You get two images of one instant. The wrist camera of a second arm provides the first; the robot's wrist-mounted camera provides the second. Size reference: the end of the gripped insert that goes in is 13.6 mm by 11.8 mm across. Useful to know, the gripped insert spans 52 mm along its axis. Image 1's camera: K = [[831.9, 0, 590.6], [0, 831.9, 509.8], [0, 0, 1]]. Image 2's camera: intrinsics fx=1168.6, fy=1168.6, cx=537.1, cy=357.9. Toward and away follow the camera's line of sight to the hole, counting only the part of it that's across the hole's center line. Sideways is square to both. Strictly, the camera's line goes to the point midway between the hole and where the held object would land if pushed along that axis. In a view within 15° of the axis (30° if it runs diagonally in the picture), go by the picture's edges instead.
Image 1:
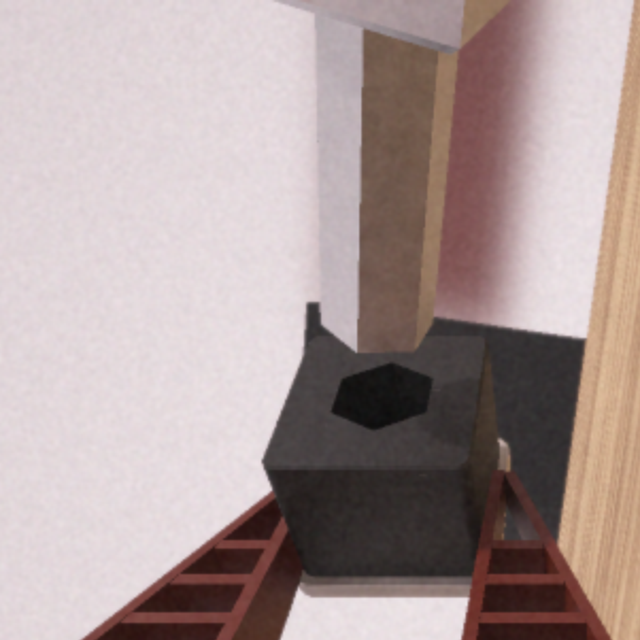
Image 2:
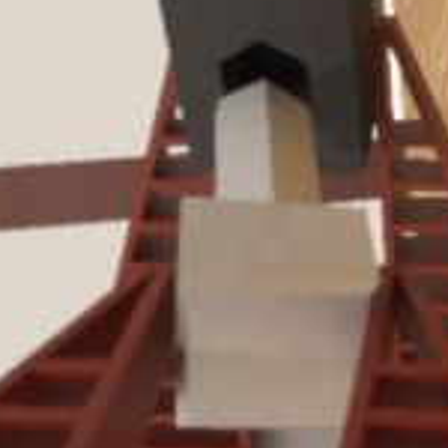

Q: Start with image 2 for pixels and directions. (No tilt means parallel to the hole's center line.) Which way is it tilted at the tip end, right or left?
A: left

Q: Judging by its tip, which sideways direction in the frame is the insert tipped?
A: Left

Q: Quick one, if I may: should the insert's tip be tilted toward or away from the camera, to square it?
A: Toward

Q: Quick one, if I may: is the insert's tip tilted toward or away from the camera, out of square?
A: Away

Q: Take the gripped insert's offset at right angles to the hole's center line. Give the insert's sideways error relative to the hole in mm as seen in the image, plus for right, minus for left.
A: +1.4 mm

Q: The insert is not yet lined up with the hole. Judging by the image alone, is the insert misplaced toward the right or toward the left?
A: Toward the right

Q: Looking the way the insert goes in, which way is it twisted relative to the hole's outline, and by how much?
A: Clockwise, 11°

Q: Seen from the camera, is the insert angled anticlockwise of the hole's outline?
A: No

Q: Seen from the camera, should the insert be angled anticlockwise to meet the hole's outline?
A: Yes
